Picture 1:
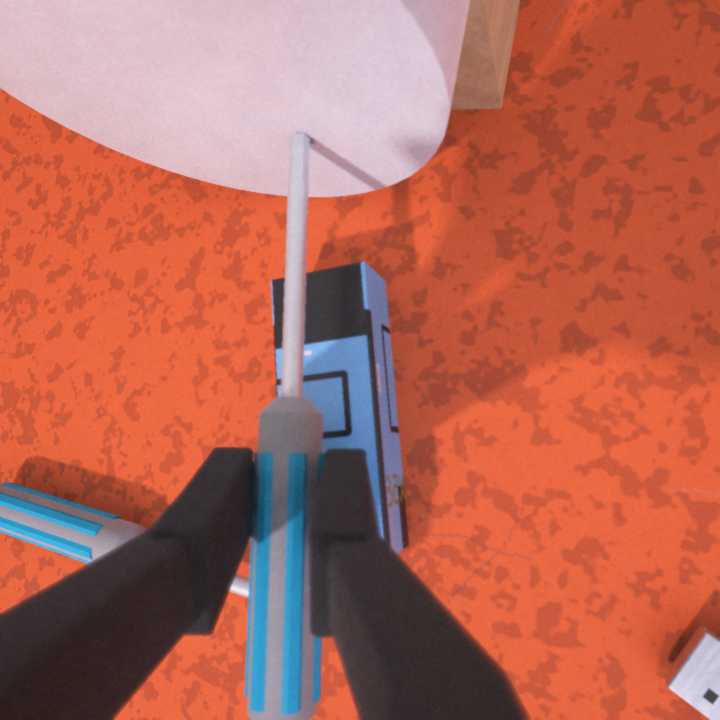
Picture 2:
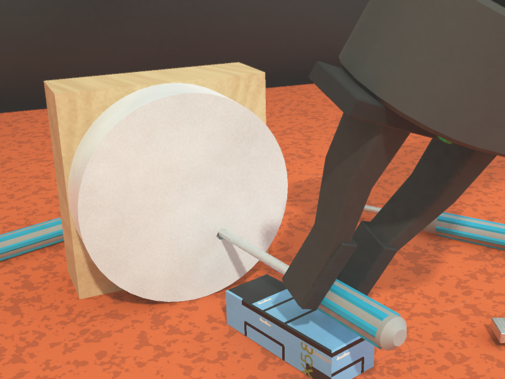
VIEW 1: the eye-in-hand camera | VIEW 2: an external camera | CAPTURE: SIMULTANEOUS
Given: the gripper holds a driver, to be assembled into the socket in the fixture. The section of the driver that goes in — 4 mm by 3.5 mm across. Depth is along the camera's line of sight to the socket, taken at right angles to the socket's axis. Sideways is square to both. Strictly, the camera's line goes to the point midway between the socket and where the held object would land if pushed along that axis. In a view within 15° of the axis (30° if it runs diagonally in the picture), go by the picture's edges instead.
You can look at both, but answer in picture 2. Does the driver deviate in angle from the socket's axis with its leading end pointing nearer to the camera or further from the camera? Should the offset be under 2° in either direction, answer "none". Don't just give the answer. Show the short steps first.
Leading end at (222, 232)
50 mm back along its center line: (290, 272)
If it were straight, that would be at (269, 278)
The difference has a component of 11.7 px further from the camera
At about 2.12 px/mm, that's 11.7 / 2.12 = 5.5 mm
Its rear end leans asin(5.5 / 50) = 6° that way, so its leading end points nearer to the camera
So: nearer
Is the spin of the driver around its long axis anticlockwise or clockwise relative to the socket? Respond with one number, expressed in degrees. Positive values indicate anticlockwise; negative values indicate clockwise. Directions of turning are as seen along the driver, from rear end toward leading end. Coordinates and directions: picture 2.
-19
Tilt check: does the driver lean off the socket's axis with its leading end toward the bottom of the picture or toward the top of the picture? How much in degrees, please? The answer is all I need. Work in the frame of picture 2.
9° down
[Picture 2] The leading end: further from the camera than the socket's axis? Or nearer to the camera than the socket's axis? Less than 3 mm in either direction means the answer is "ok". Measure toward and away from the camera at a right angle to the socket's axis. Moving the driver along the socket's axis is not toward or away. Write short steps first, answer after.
Picture 2: leading end at (222, 232), socket at (221, 235)
Picture 1: leading end at (299, 137), socket at (304, 140)
Let g be the gap along the axis, d the offset away from picture 2's camera, and s the offset downward in picture 2
s ≈ -1.2 mm
In picture 2 it looks -1.0 mm out along the axis: 0.51 g + 0.86 d = -1.0
In picture 1 it looks -0.3 mm out along the axis: 0.9 g + 0.15 d + 0.4 s = -0.3
Solving: g = 0.4 mm, d = -1.4 mm
So: ok
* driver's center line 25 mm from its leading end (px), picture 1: (296, 257)
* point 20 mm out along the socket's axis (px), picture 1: (284, 234)
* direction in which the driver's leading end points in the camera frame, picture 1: [0.01, -0.99, 0.15]
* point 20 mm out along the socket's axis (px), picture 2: (238, 252)
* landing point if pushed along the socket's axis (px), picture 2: (221, 231)
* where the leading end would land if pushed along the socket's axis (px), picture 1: (300, 135)
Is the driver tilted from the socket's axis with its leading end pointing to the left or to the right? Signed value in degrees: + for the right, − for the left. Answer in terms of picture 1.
-9
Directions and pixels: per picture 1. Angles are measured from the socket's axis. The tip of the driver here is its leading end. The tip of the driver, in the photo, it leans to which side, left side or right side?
left
